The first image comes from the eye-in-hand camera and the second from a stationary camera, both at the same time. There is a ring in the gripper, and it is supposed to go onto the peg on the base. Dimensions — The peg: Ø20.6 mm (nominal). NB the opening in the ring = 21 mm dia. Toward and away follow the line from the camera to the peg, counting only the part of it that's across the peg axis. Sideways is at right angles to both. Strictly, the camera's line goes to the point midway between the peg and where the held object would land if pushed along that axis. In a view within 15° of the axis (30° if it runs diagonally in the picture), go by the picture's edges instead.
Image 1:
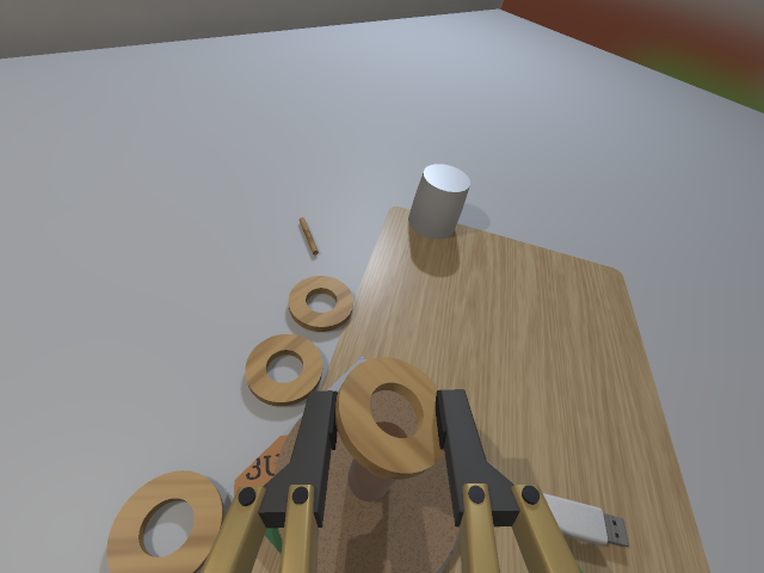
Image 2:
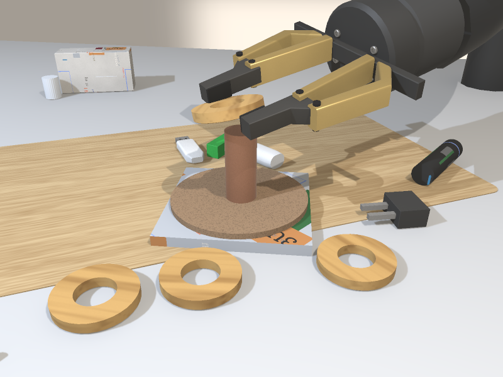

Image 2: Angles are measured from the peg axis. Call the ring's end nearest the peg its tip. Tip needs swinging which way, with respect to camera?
Away from the camera.
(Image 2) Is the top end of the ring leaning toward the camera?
No
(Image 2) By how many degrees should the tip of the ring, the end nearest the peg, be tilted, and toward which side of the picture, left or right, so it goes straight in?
10.6° to the left
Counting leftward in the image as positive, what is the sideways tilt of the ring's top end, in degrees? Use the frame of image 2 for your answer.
10.6°
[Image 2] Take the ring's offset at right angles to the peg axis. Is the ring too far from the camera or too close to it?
Too close to the camera, by 4.1 mm.
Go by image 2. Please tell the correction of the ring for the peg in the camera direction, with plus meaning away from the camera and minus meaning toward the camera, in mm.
+4.1 mm
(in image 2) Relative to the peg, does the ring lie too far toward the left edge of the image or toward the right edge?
It lies too far toward the left edge.
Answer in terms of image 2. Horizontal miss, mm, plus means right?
-6.9 mm
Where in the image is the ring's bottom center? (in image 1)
[390, 416]
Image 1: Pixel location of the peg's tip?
[385, 448]
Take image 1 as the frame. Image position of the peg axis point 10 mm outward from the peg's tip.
[389, 440]
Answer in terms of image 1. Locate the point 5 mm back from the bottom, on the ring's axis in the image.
[395, 410]
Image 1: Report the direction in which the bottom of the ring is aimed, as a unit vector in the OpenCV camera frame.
[-0.35, 0.67, 0.65]
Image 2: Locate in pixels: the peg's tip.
[240, 130]
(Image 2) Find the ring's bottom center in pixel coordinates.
[229, 113]
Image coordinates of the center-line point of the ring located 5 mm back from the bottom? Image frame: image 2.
[227, 105]
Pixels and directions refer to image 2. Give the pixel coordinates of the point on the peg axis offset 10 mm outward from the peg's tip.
[240, 114]
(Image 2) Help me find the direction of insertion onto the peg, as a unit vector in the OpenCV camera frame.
[-0.01, 0.88, 0.47]
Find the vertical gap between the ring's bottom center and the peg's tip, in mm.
12.3 mm
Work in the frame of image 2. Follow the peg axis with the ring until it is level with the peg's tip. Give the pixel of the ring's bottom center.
[229, 132]
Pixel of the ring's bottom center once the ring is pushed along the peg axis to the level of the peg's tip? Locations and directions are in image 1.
[385, 427]
